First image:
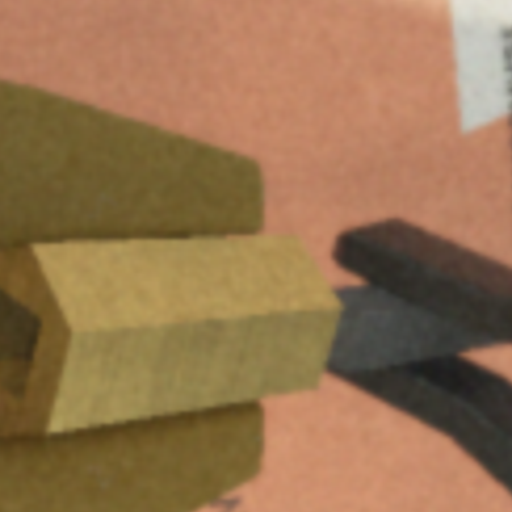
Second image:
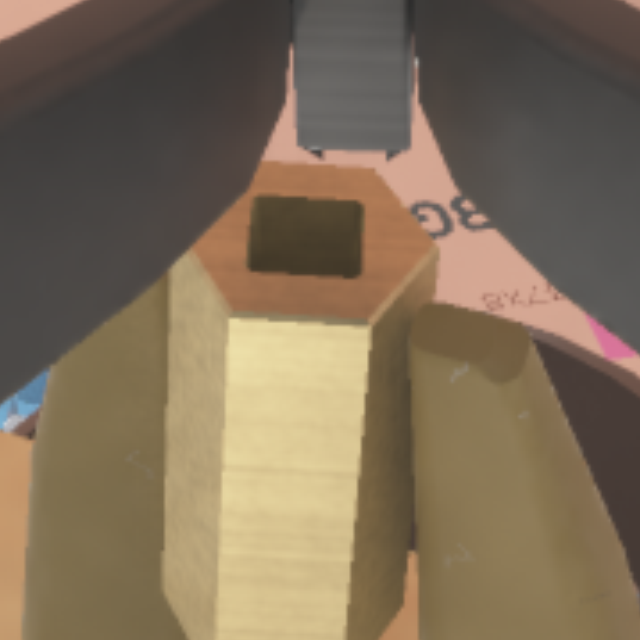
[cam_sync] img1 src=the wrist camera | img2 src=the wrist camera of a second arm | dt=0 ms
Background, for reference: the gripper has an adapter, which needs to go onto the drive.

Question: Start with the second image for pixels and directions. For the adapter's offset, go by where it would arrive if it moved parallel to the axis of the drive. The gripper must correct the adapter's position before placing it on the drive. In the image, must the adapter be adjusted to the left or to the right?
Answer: To the right

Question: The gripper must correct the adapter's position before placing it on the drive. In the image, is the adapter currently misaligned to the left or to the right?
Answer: To the left

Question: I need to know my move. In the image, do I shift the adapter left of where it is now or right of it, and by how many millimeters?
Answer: Right of it, 3.2 mm

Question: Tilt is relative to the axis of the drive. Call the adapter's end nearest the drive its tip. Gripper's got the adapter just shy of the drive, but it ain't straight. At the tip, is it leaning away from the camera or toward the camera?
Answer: Away

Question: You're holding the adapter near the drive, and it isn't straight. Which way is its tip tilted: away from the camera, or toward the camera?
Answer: away

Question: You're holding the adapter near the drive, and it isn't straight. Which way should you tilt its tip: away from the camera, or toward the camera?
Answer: toward

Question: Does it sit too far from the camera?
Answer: No.

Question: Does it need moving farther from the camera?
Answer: Yes.

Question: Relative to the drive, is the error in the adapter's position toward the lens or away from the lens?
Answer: Toward the lens

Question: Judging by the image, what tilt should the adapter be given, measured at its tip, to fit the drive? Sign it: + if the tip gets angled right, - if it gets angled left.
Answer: -5°
